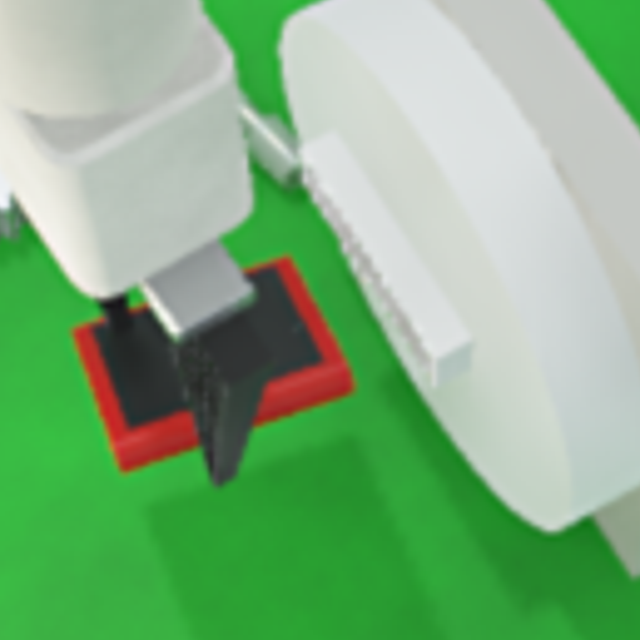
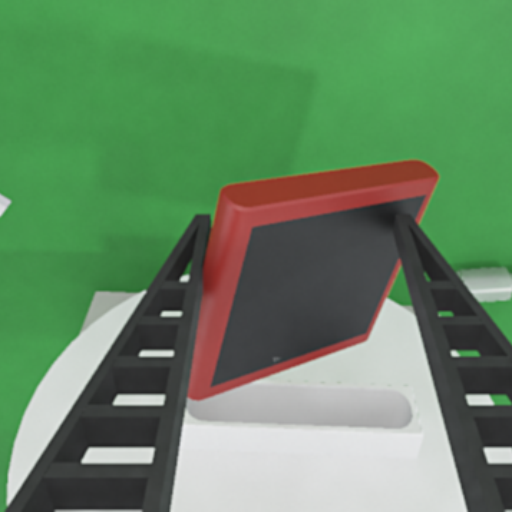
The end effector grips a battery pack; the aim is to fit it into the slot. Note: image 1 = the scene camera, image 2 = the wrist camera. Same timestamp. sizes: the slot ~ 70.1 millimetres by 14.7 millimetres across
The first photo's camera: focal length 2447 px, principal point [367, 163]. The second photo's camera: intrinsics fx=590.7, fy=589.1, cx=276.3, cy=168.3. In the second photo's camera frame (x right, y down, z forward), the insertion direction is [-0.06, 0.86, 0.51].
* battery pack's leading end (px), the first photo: [321, 320]
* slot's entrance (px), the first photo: [366, 267]
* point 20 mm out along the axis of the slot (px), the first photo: [301, 300]
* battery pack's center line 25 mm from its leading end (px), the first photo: [233, 351]
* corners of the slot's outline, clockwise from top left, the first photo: [302, 157], [431, 356], [431, 380], [305, 183]
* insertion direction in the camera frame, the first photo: [0.87, -0.44, 0.22]
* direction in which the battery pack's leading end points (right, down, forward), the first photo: [0.94, -0.32, 0.14]
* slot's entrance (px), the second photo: [299, 404]
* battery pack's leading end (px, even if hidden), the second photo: [281, 356]
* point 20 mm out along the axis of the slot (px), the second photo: [305, 359]
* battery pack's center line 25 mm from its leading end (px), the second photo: [302, 295]
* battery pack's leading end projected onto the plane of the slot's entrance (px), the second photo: [278, 395]
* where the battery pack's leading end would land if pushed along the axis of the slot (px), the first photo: [378, 291]
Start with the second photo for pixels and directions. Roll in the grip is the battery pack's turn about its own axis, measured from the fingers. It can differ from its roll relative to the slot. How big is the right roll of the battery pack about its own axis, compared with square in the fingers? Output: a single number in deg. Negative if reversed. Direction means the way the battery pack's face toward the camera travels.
+32
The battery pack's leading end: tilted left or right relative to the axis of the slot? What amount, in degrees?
9 degrees left
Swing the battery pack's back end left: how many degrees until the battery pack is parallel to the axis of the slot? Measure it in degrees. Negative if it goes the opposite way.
+9
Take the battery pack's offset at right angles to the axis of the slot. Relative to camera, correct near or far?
Near
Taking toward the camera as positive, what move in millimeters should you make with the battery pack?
2.1 mm
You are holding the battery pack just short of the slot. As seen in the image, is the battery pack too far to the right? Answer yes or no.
No
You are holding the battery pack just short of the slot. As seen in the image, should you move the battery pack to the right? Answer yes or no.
Yes
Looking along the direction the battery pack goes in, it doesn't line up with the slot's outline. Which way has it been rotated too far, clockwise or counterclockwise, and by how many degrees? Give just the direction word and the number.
counterclockwise 32
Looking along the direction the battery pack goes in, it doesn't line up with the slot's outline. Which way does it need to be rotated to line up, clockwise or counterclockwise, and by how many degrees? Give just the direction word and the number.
clockwise 32
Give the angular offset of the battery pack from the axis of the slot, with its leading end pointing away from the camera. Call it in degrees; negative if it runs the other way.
-1
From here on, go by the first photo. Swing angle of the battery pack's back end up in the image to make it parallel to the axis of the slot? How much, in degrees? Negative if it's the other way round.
-8
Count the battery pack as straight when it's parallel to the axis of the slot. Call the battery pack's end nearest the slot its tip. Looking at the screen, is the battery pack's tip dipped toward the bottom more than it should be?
Yes
